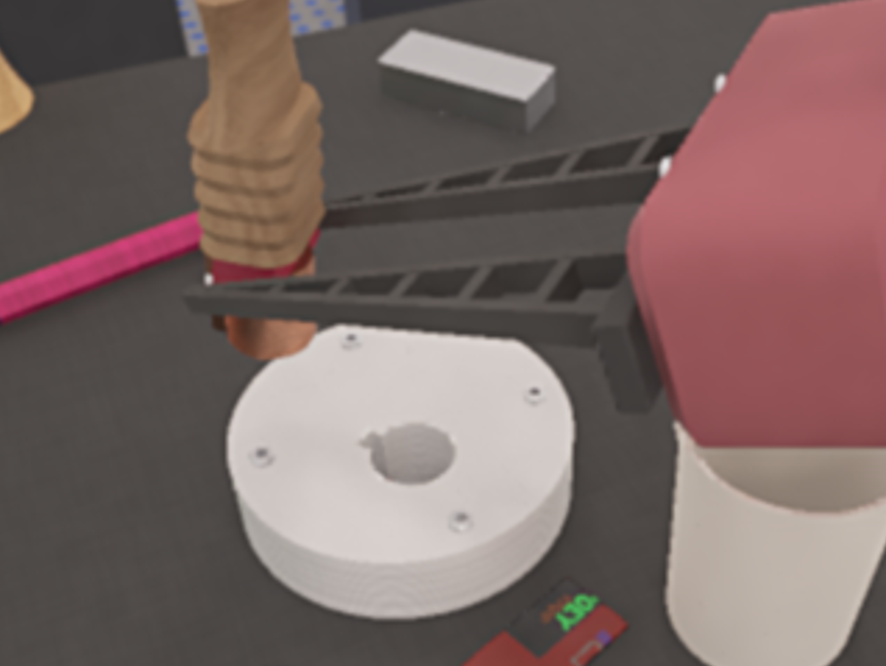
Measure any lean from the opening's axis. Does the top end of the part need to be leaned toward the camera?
Yes
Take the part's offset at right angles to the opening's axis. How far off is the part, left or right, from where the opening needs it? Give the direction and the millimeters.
28.4 mm left
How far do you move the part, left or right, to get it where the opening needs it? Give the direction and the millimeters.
28.4 mm right
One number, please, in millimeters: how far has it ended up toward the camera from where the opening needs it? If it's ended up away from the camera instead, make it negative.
-19.7 mm
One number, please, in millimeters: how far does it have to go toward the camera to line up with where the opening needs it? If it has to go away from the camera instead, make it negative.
+19.7 mm
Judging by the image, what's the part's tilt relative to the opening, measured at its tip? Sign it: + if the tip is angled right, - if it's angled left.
-5°
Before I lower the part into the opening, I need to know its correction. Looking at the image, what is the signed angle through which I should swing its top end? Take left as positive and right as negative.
5°
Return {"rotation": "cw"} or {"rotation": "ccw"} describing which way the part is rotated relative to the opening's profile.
{"rotation": "ccw"}
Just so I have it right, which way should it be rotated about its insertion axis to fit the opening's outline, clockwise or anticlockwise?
Clockwise
